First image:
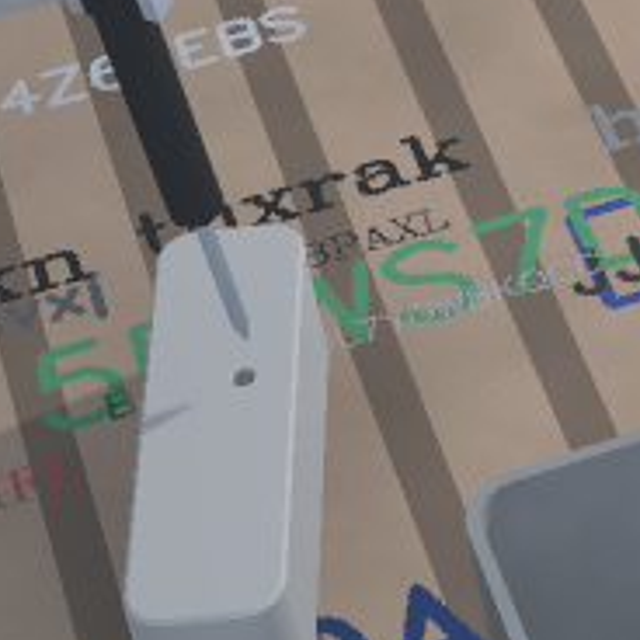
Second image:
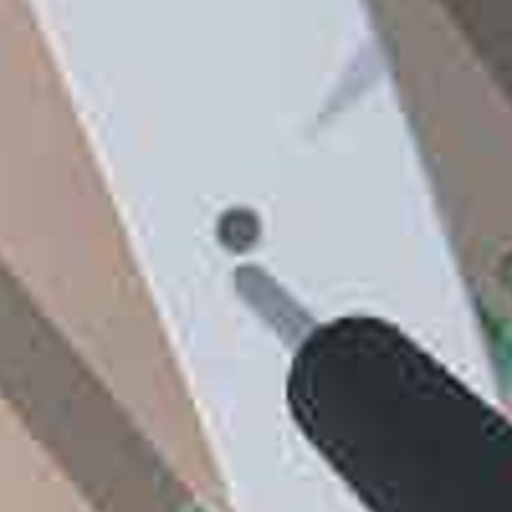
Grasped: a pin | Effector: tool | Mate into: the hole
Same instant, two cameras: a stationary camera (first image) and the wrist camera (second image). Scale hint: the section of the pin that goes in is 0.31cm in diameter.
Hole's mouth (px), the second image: (240, 229)
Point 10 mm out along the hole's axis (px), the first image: (232, 337)
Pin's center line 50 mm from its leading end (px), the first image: (165, 125)
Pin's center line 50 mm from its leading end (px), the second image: (452, 482)
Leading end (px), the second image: (235, 268)
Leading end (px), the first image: (247, 340)
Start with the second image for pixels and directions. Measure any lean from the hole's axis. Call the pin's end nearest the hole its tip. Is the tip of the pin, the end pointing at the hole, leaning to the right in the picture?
No
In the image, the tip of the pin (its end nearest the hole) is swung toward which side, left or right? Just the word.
left
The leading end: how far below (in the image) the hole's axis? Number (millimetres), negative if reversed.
+1.6
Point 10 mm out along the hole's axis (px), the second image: (259, 255)
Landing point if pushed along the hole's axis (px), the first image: (255, 372)
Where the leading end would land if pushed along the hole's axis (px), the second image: (221, 246)
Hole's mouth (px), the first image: (242, 376)
